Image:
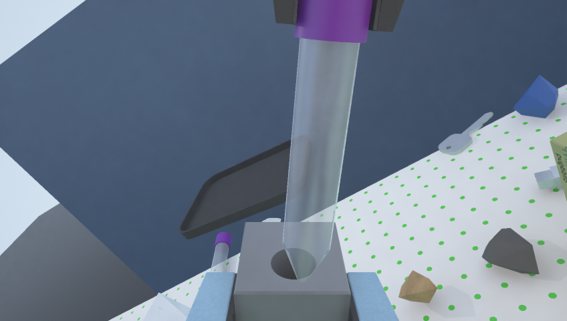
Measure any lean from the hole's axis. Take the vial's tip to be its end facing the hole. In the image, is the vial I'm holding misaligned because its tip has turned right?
No
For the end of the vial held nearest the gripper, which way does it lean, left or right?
right
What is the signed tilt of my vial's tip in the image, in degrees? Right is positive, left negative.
-4°
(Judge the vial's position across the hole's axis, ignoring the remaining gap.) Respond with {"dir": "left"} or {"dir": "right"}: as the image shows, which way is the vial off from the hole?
{"dir": "right"}
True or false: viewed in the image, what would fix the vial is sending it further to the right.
False
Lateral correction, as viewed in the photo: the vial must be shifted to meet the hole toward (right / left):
Left
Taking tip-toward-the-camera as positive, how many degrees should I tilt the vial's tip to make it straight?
-5 degrees
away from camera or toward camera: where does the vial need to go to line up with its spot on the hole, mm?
away from camera, 11 mm
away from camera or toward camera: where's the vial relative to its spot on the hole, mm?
toward camera, 11 mm
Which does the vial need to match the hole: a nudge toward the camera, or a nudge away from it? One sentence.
It needs a nudge away from the camera.
